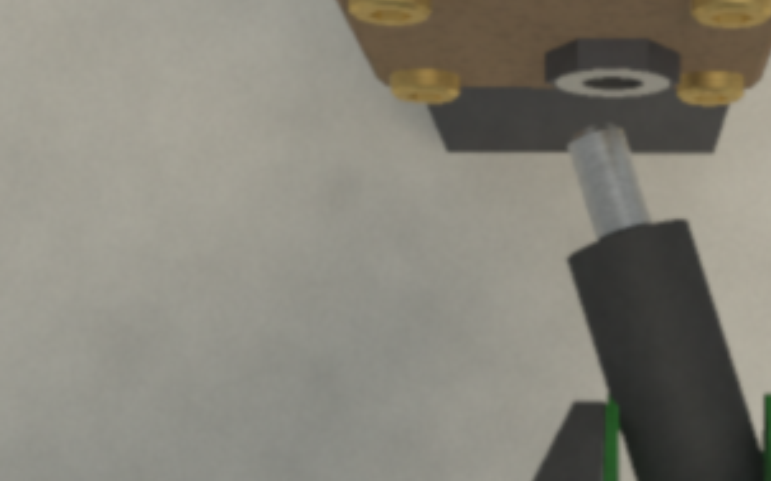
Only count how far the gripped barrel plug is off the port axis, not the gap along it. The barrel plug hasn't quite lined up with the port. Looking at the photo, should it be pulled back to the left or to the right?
It should be pulled back to the right.
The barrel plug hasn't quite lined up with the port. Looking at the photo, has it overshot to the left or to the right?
It has overshot to the left.
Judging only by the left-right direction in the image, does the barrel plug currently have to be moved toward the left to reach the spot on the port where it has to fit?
No
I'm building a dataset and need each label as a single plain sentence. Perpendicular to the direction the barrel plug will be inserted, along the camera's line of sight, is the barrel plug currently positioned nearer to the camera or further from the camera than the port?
It is positioned further from the camera.
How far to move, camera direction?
1.6 mm toward the camera.
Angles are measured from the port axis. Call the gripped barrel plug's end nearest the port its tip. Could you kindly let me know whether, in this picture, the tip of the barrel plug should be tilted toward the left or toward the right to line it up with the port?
The tip should be tilted toward the right.
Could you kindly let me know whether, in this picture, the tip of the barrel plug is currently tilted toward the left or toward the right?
The tip is tilted toward the left.
